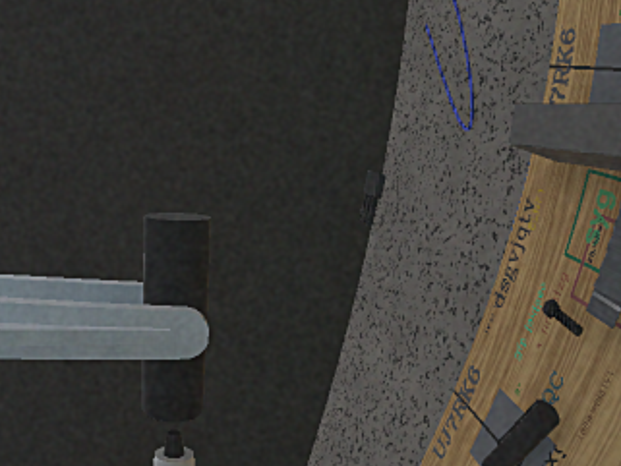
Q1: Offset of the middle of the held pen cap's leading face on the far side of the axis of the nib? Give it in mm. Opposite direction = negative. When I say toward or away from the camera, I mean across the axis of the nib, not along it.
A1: 1.7
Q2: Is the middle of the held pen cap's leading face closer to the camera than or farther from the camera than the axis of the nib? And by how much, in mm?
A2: 1.7 mm farther
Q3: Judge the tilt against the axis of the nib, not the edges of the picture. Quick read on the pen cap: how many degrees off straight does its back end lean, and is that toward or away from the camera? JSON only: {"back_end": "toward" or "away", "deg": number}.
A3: {"back_end": "toward", "deg": 6}
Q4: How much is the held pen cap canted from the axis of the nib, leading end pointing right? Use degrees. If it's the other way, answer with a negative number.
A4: -1
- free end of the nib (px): (174, 432)
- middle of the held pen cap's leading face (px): (172, 408)
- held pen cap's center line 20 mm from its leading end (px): (174, 331)
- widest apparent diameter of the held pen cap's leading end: 60 px
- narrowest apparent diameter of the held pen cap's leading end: 27 px
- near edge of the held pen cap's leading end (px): (172, 423)
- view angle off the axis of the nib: 66°
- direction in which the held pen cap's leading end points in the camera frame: [-0.03, 0.98, 0.18]
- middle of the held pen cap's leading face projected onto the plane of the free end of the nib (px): (172, 430)
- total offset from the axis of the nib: 1.7 mm
